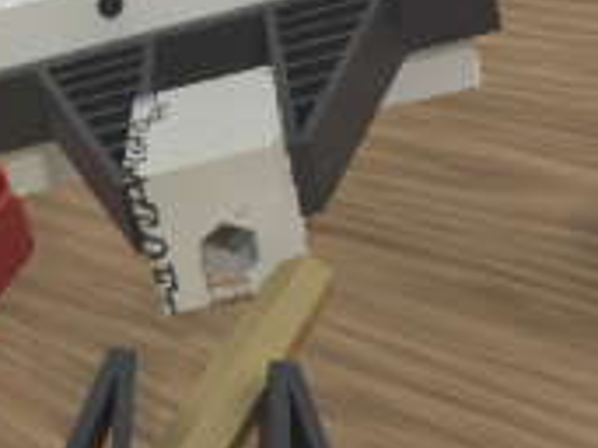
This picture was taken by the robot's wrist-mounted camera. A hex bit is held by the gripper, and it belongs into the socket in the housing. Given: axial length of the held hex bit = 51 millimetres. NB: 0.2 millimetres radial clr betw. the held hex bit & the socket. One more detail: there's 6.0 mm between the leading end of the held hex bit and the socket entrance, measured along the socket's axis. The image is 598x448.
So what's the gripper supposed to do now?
Swing the hex bit's back end 21.5 deg to the right and 4.3 deg toward the viewer, pivoting on its tip. Roll it 17.4 deg anticlockwise, as seen from its back end. Shift the hex bit 9 mm to the left and 2 mm toward the viewer. Then push it straight in.
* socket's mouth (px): (229, 251)
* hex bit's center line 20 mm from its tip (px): (250, 366)
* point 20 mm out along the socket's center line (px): (231, 320)
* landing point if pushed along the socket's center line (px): (303, 259)
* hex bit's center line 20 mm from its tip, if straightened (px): (318, 354)
